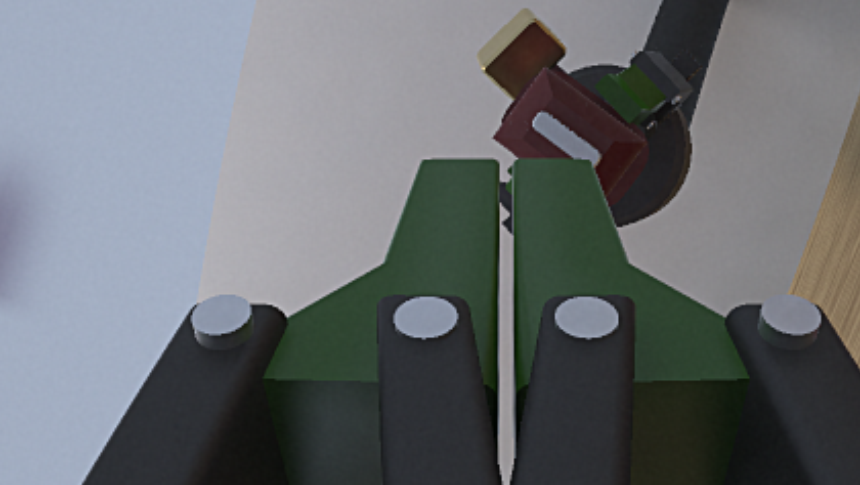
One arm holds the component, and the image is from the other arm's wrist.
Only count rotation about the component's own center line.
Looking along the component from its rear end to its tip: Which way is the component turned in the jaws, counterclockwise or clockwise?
clockwise
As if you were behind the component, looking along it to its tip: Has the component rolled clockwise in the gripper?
yes
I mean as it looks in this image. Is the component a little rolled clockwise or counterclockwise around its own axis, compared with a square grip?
counterclockwise
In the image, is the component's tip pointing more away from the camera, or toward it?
toward
